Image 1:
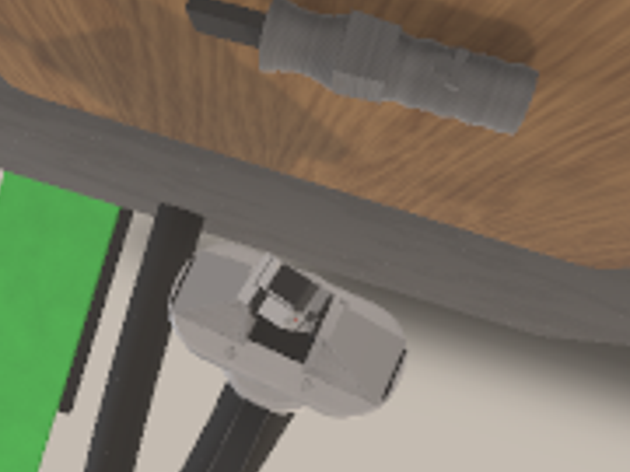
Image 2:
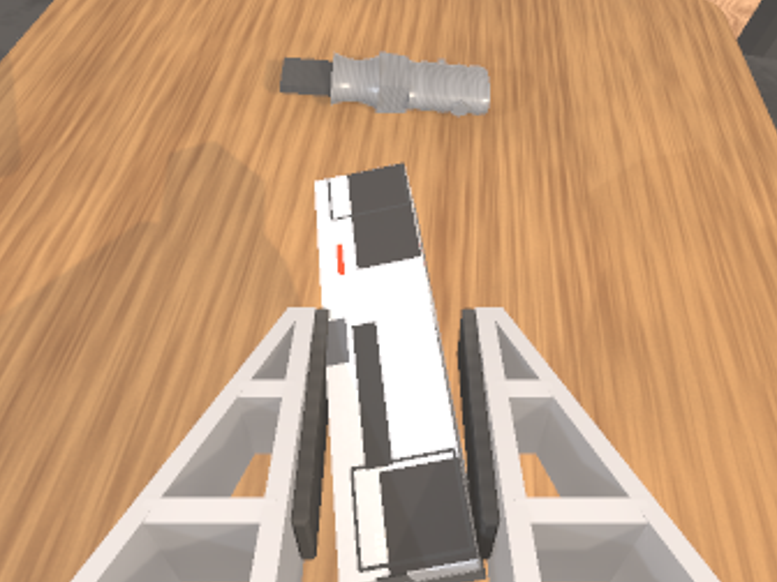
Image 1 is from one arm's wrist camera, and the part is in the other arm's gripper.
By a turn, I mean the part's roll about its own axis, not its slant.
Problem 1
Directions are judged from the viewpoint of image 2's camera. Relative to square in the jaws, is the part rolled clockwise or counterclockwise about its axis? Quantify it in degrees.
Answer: counterclockwise, 10 degrees
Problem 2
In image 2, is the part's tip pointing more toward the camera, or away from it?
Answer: away
